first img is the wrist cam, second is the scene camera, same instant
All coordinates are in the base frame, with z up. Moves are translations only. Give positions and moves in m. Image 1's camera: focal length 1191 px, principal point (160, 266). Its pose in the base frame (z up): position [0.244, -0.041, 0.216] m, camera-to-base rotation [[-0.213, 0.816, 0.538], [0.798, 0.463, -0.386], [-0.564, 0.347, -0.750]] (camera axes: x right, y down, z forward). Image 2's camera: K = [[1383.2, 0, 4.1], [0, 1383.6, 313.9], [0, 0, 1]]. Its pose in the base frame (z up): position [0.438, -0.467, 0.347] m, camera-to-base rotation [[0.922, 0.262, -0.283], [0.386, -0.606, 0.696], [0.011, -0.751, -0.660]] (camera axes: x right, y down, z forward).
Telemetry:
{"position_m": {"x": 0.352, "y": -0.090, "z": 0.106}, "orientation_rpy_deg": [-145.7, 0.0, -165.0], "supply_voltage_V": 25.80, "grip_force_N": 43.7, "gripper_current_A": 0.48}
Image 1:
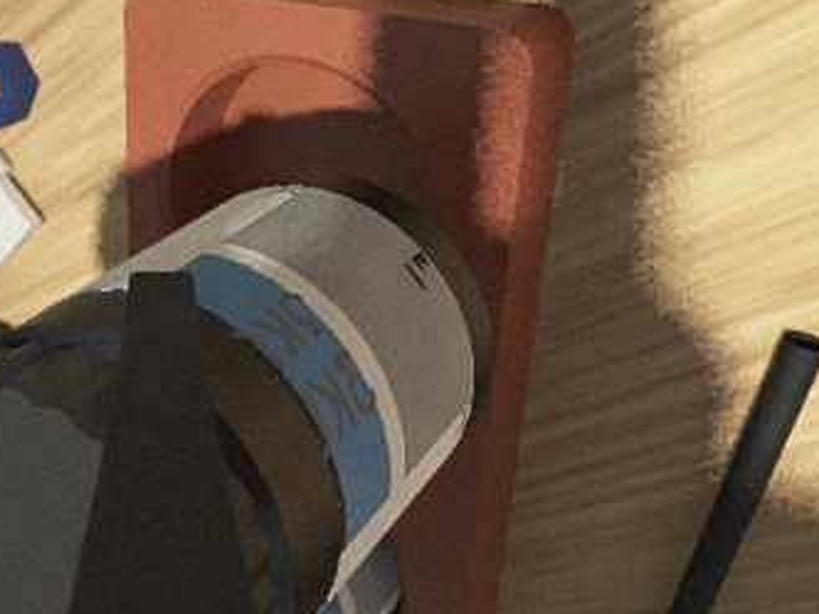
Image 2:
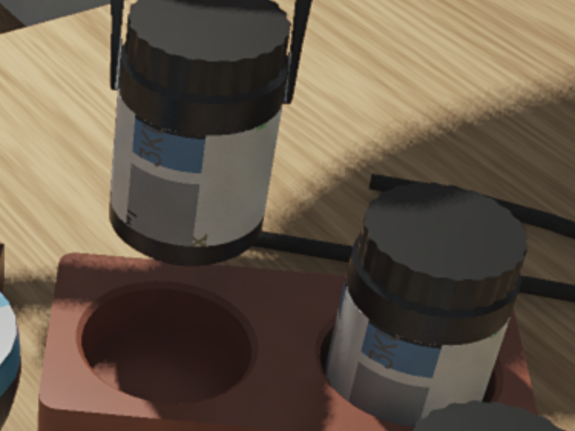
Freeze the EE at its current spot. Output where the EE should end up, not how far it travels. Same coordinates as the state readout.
{"x": 0.352, "y": -0.090, "z": 0.106}
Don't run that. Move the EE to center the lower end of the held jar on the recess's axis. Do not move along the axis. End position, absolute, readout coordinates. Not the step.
{"x": 0.357, "y": -0.117, "z": 0.106}
